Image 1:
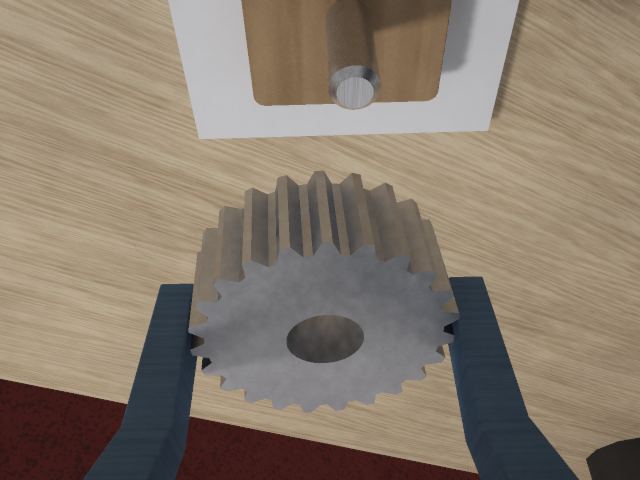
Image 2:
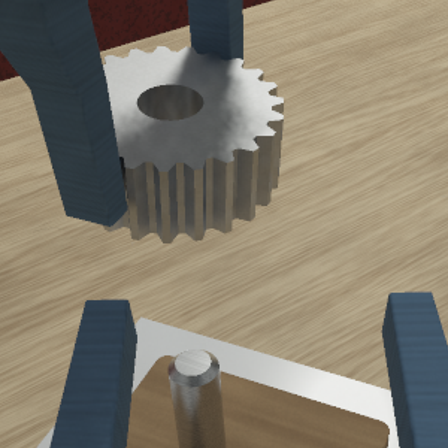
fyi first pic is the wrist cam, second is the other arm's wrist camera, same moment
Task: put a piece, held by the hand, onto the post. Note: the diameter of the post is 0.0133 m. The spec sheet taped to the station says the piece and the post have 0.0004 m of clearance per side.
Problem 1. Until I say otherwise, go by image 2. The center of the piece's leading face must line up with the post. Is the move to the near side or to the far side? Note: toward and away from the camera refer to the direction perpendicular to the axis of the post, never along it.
Near side

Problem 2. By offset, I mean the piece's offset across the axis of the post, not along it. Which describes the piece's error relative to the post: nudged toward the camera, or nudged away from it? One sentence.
It's nudged away from the camera.

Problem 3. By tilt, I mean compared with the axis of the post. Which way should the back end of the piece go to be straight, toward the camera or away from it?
Away from the camera, by 6°.

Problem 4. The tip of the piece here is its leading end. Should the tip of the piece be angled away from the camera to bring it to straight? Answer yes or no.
no
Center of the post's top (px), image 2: x=193, y=362
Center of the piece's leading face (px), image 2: x=172, y=171
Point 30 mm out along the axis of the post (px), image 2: x=182, y=272
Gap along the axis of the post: 50 mm
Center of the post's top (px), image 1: x=355, y=93
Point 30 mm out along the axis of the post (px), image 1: x=362, y=175

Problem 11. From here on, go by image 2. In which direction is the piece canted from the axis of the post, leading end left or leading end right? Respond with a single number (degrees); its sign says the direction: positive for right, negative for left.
-3

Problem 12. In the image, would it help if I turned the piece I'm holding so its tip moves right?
Yes
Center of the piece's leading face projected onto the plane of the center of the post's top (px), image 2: x=191, y=330
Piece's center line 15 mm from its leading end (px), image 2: x=170, y=115
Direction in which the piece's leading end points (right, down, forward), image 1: [-0.07, -0.68, 0.73]
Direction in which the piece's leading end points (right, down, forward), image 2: [-0.05, 0.73, 0.68]
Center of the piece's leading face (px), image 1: x=318, y=267
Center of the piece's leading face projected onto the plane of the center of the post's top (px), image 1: x=315, y=113
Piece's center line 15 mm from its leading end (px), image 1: x=323, y=325

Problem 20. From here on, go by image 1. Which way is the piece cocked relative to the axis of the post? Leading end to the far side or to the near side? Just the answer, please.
Far side
